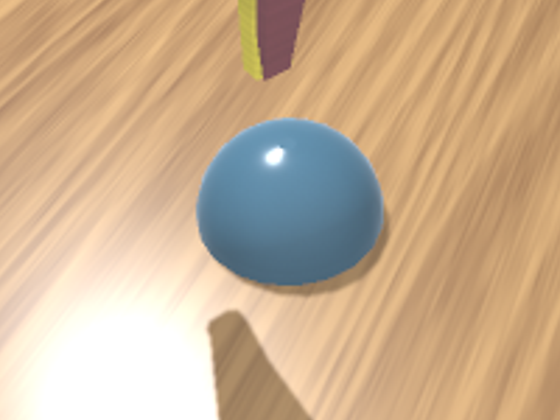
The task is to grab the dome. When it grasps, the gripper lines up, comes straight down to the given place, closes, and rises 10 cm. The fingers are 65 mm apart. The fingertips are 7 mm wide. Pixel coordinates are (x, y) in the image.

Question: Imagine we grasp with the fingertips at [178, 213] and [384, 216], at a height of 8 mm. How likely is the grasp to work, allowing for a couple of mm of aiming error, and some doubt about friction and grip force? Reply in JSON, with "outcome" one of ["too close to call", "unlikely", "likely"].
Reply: {"outcome": "likely"}
